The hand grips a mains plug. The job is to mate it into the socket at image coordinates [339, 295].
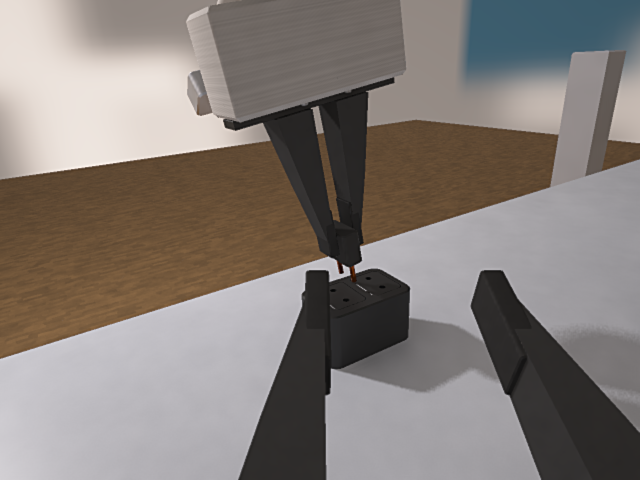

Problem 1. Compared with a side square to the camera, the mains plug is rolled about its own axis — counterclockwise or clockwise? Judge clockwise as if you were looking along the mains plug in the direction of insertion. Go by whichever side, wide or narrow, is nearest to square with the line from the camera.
Counterclockwise
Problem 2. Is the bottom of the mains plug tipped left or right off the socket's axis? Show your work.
Bottom at (347, 277)
30 mm back along its center line: (341, 246)
If it were straight, that would be at (346, 244)
The difference has a component of 5.1 px left
At about 1.24 px/mm, that's 5.1 / 1.24 = 4.1 mm
Its back end leans asin(4.1 / 30) = 8° that way, so its bottom points right
Answer: Right
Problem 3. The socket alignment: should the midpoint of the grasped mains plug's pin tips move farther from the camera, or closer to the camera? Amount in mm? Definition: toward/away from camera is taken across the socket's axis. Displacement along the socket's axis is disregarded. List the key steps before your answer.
Bottom at (347, 277), socket at (339, 295)
Gap along the axis ≈ 7.6 mm
Pushed straight in, it lands at (348, 285)
Its miss has a component of 9.8 px farther from the camera
Scale that way ≈ 0.59 px/mm
Offset = 9.8 / 0.59 = 16.6 mm
Answer: 16.6 mm closer
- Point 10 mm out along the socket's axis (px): (339, 284)
